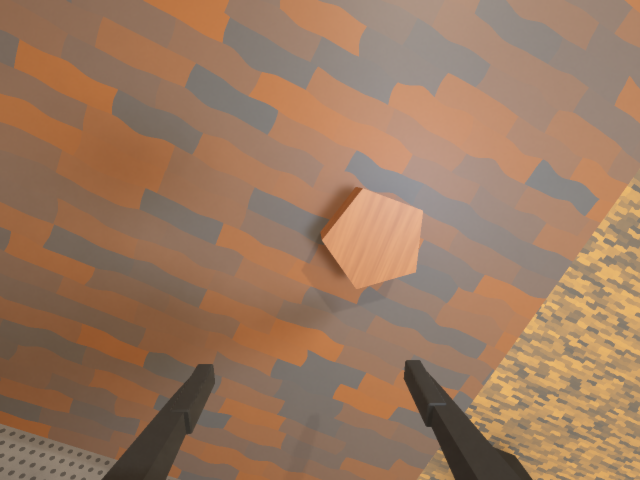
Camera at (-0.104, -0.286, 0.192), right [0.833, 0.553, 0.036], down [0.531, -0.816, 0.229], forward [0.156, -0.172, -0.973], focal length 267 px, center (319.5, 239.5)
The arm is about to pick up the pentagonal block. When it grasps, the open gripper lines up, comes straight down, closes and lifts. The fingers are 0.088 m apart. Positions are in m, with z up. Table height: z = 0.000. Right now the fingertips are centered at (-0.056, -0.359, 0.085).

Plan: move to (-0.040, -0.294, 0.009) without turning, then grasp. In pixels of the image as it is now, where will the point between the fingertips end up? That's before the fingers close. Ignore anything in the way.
(378, 237)

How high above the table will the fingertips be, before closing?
0.009 m

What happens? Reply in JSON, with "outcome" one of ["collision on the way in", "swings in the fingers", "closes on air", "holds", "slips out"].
{"outcome": "holds"}

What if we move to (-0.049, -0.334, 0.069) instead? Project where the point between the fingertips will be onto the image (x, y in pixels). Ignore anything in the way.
(349, 319)

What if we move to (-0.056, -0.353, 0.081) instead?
(317, 355)
